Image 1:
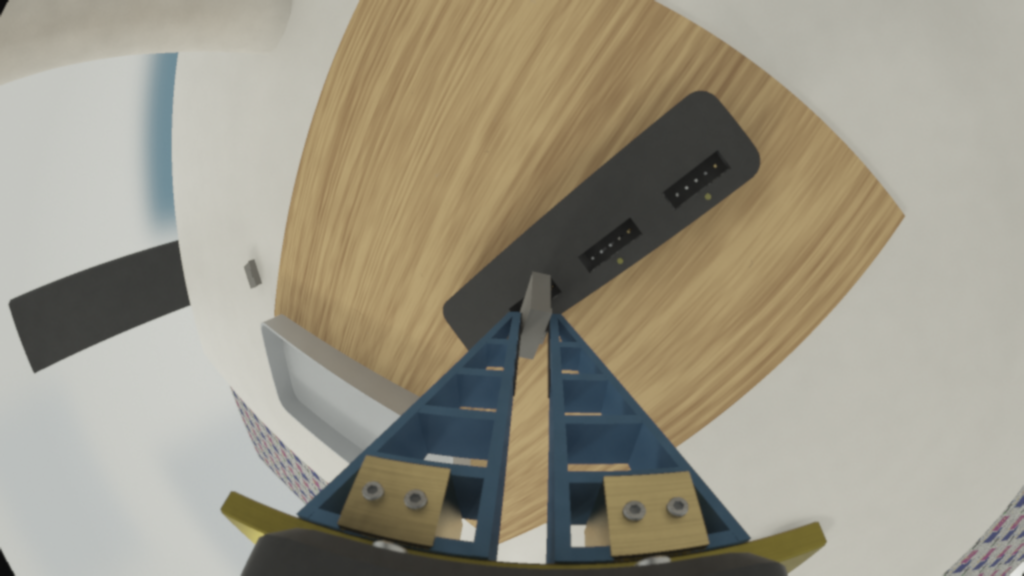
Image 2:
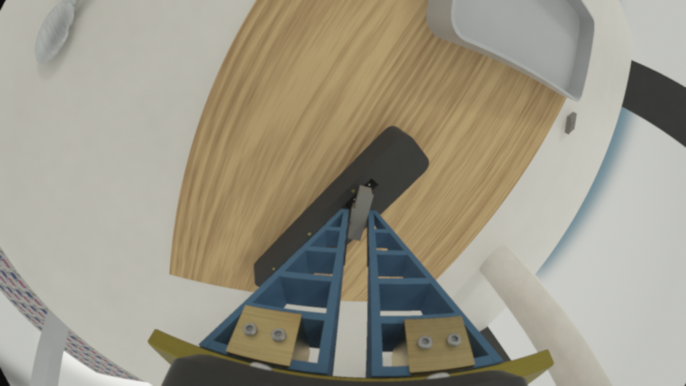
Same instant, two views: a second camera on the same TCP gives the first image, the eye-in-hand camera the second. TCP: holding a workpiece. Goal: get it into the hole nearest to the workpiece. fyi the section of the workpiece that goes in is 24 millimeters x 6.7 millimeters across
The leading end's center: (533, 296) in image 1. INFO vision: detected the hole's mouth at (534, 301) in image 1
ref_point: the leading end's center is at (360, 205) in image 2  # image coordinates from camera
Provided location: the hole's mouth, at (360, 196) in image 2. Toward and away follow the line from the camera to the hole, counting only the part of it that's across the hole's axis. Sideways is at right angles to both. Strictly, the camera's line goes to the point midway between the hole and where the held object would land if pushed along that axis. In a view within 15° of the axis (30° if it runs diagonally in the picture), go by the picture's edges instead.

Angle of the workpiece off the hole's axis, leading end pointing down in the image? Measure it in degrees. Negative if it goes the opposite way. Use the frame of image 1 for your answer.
-30

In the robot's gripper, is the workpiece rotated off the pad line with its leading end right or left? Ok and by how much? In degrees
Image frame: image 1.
0 degrees

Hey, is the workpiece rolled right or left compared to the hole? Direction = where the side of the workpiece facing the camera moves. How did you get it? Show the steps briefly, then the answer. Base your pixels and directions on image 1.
Across its leading end, its midline runs from (525, 294) to (542, 298)
Matched to the hole, that would run from (527, 291) to (540, 301)
So it's rolled about 31° left
Answer: left

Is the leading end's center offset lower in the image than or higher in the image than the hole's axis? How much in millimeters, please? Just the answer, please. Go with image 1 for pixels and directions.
1.5 mm higher

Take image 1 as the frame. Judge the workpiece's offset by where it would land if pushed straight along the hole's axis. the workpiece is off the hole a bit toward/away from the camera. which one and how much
toward, 3.8 mm

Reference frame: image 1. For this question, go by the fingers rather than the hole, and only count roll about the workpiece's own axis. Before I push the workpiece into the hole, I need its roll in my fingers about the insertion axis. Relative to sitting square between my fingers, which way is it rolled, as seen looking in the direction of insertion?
Clockwise

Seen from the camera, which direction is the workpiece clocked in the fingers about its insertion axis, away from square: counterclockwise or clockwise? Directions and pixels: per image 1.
clockwise
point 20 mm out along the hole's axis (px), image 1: (512, 319)
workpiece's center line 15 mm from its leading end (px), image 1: (532, 324)
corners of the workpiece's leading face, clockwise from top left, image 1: (532, 271), (550, 274), (534, 319), (518, 315)
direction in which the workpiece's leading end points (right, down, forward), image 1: [0.06, -0.64, 0.77]
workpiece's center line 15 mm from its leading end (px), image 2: (359, 214)
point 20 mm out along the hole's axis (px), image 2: (373, 216)
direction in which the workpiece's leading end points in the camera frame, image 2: [0.06, -0.22, 0.97]
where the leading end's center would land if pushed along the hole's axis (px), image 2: (357, 201)
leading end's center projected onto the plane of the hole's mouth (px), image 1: (538, 292)
